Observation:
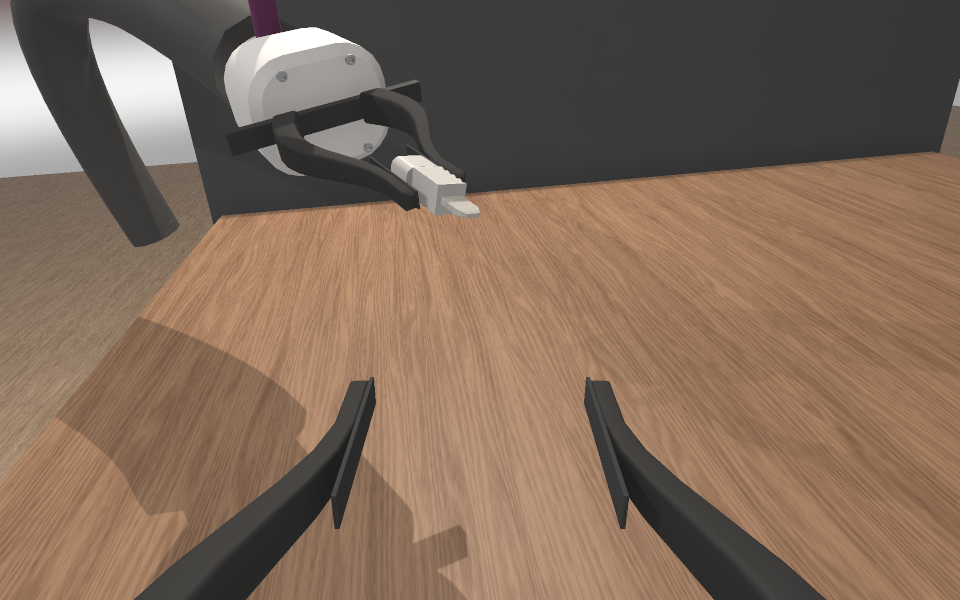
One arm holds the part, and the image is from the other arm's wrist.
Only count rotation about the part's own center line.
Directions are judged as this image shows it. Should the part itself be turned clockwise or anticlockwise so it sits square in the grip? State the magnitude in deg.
16° anticlockwise
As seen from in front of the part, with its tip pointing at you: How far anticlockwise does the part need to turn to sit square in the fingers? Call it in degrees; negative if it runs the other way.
16
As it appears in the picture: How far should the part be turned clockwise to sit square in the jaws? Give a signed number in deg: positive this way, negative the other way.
-16
